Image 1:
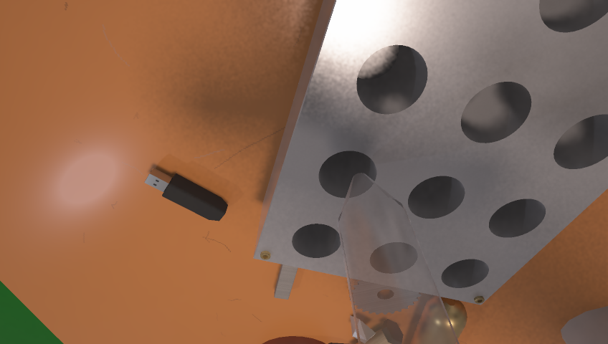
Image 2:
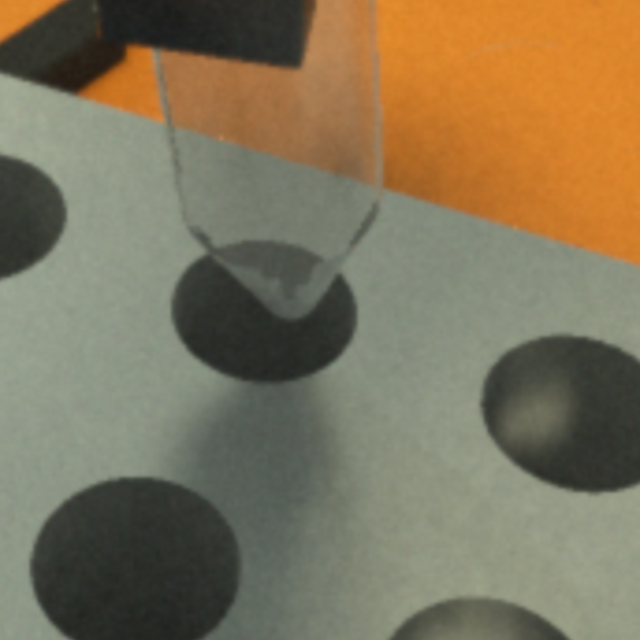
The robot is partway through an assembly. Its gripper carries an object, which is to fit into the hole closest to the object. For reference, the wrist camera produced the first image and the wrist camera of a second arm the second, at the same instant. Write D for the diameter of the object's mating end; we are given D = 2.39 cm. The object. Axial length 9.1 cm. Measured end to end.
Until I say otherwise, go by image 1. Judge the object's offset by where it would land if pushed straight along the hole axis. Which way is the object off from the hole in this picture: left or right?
right
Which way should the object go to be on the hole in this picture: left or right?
left
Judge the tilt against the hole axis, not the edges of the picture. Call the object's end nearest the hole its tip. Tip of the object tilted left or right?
Left
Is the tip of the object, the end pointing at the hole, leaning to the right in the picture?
No
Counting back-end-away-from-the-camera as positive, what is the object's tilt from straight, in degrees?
8 degrees
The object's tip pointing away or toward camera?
toward
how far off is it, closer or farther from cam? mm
closer, 2 mm
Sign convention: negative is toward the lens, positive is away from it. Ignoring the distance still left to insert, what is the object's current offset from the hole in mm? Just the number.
-2
